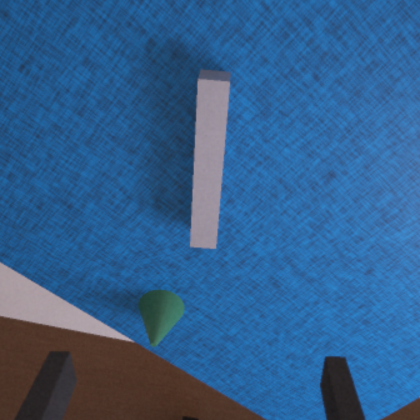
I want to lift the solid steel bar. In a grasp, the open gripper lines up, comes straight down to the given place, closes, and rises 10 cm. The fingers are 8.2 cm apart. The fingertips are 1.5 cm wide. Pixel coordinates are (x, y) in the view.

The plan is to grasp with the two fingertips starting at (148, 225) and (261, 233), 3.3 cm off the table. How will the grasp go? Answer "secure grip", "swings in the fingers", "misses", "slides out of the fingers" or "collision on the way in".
misses
